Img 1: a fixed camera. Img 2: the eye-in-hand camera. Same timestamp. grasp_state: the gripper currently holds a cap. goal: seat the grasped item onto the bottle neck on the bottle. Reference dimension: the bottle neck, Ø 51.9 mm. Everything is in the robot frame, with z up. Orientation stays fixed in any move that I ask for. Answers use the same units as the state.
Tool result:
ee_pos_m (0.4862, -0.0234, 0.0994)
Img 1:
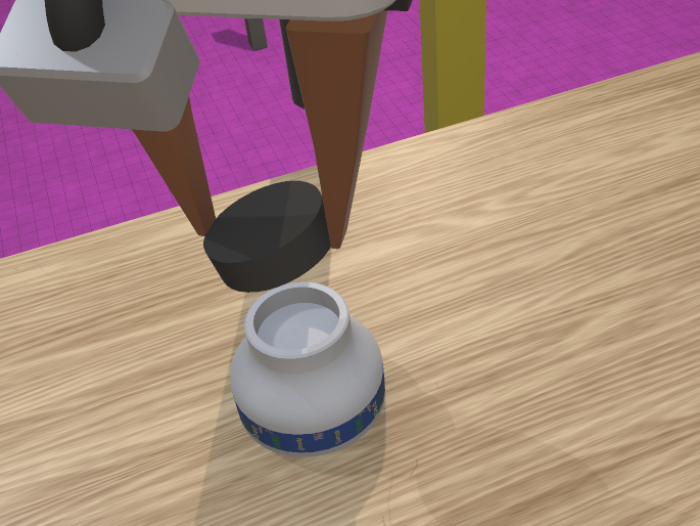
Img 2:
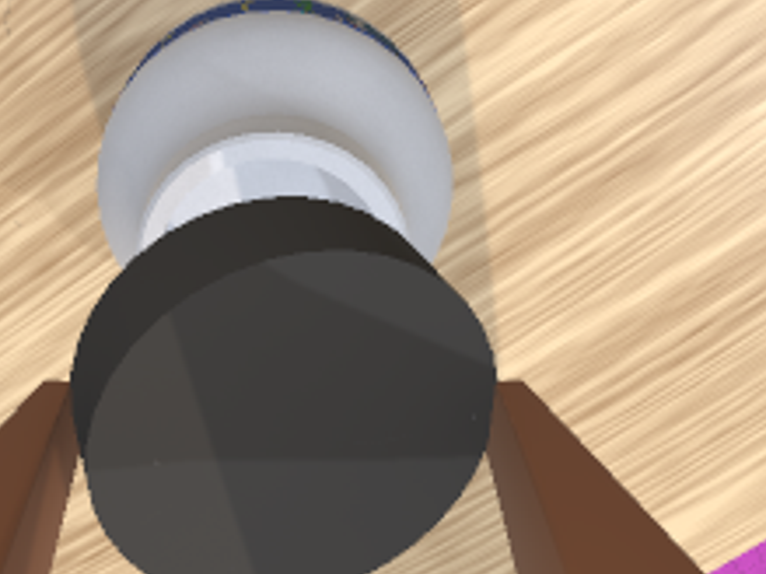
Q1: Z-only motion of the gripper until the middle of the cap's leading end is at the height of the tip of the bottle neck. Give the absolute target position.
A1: (0.4862, -0.0234, 0.0495)
